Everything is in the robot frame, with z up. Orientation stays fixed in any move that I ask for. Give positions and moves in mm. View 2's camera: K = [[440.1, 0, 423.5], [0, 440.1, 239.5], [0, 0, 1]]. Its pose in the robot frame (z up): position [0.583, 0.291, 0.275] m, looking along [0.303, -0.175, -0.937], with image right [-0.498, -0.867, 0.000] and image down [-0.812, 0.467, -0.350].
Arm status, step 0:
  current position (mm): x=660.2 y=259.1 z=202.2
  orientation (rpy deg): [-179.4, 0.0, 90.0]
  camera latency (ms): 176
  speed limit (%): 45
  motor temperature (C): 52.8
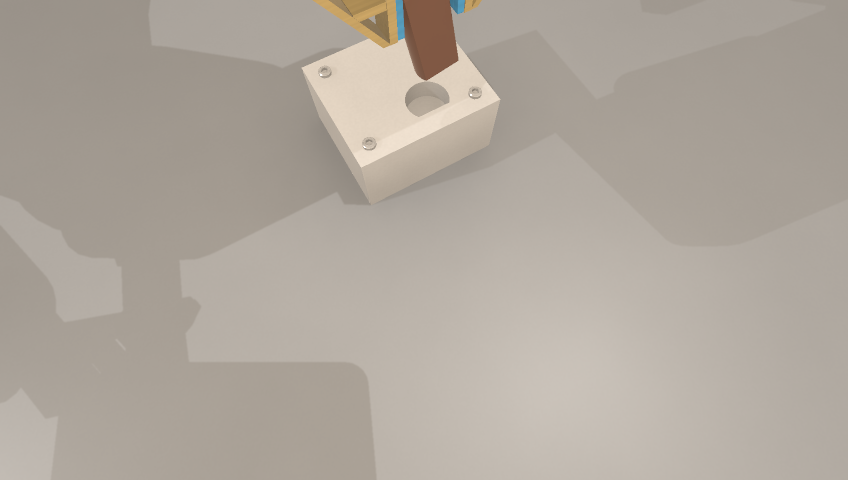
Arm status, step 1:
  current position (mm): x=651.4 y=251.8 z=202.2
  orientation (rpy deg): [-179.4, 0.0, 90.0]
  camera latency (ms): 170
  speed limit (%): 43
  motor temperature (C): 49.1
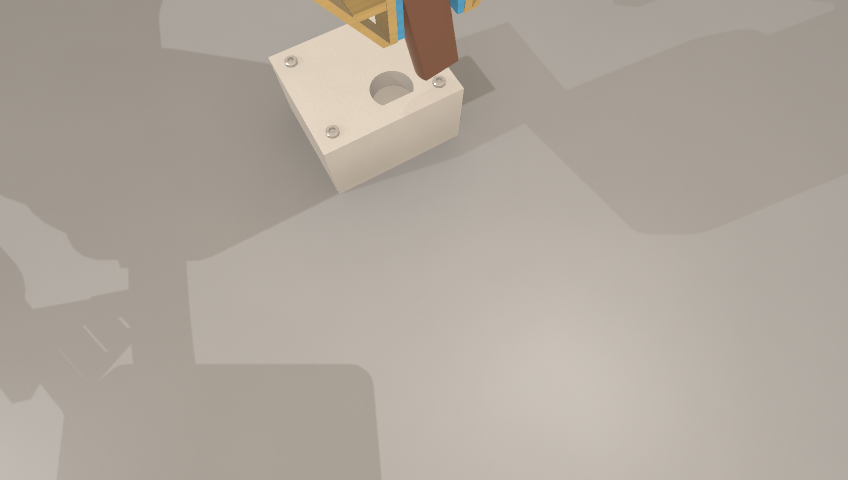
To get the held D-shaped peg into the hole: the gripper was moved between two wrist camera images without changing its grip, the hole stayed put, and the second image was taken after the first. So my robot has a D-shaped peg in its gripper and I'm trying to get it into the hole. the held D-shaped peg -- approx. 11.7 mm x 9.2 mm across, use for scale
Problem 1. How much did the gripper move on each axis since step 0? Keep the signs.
x=-8.8 y=-7.3 z=0.0
